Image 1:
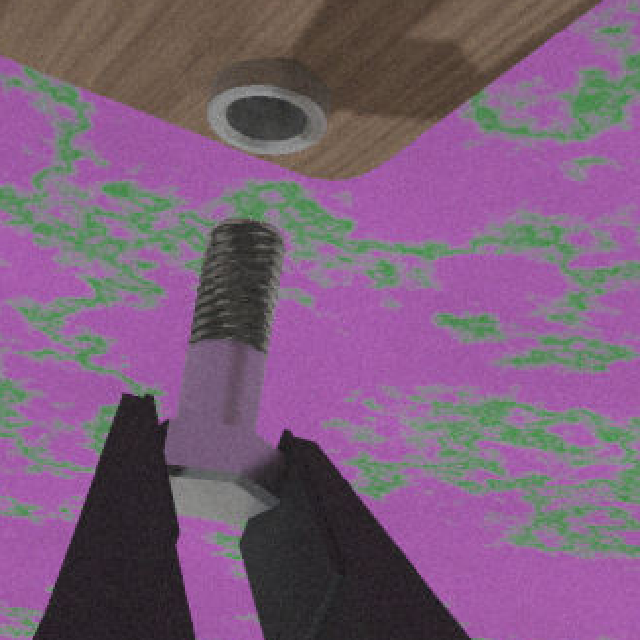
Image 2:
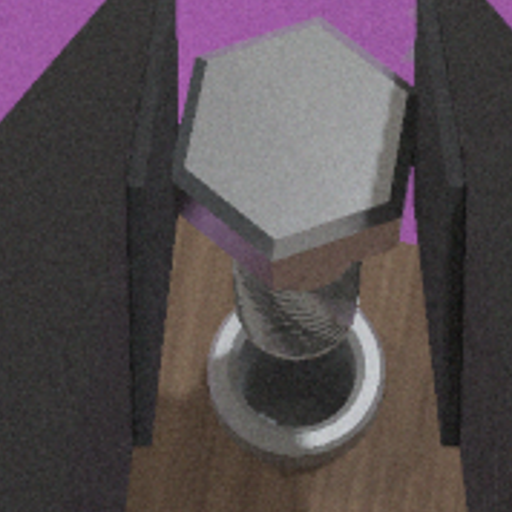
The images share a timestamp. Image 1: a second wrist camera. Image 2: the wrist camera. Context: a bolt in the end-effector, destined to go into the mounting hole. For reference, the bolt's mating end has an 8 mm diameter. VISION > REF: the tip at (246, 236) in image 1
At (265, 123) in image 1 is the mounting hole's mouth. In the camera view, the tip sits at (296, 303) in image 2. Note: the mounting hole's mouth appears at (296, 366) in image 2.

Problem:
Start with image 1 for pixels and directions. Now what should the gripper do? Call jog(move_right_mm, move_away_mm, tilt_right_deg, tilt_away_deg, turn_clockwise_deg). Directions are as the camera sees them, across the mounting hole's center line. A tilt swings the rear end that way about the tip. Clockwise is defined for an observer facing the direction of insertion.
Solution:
jog(0.0, -0.1, 0, 0, 0)

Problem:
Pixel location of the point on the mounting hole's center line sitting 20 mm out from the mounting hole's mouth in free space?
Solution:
(236, 298)

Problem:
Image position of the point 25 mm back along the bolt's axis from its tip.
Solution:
(208, 469)

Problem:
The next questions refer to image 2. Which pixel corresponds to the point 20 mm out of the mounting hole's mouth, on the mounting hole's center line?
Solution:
(296, 267)

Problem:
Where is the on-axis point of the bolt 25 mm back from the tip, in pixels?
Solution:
(296, 152)

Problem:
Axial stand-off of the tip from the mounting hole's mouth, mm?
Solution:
13 mm

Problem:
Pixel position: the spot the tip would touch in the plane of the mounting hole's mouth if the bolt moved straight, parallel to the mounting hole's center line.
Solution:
(296, 364)

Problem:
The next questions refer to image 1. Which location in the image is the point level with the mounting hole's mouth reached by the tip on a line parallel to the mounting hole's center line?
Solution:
(265, 124)
